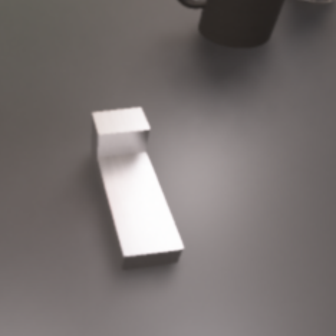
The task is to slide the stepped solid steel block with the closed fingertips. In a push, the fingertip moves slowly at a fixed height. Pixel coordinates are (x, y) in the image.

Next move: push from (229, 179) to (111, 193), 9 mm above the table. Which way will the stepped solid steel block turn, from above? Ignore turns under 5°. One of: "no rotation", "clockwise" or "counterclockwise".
clockwise

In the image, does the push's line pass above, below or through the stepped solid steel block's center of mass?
Below it

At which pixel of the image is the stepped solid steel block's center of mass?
(127, 178)

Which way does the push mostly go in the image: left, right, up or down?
left
